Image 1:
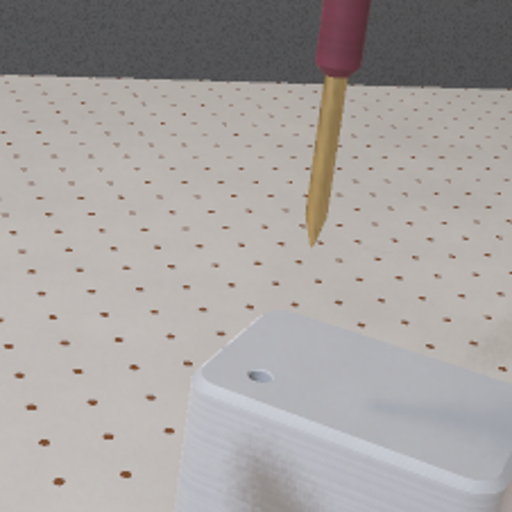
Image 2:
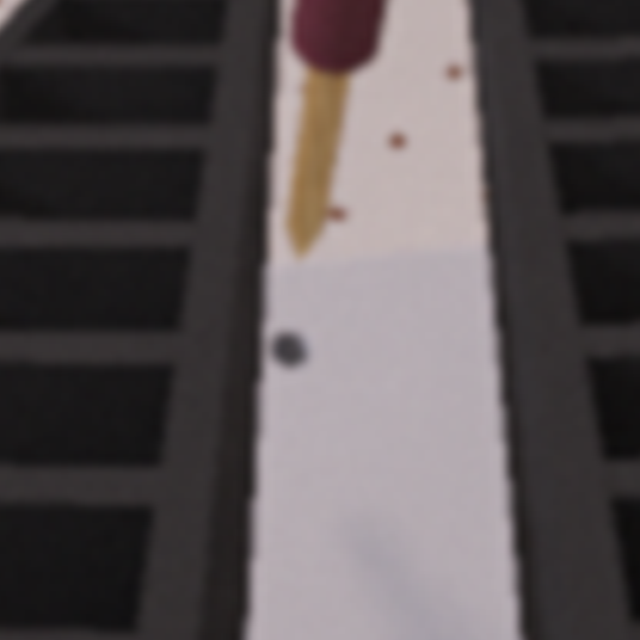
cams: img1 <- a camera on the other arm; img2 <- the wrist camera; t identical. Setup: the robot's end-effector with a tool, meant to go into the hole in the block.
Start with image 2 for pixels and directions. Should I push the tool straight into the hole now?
Not yet. Swing the tool's rear end 3° to the near side, pivoting on its tip. Move the tool 7.3 mm to the far side. Then slide it straight in.
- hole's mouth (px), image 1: (260, 375)
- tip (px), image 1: (311, 246)
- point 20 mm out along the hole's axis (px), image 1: (274, 289)
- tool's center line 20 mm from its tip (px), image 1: (326, 147)
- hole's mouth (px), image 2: (290, 348)
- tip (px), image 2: (299, 259)
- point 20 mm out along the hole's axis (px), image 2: (302, 261)
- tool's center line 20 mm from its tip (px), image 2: (318, 142)
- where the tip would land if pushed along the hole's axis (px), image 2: (280, 402)
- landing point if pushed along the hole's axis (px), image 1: (286, 390)
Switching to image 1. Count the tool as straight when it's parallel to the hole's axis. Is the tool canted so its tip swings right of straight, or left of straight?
Right
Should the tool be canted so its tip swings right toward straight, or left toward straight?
Left
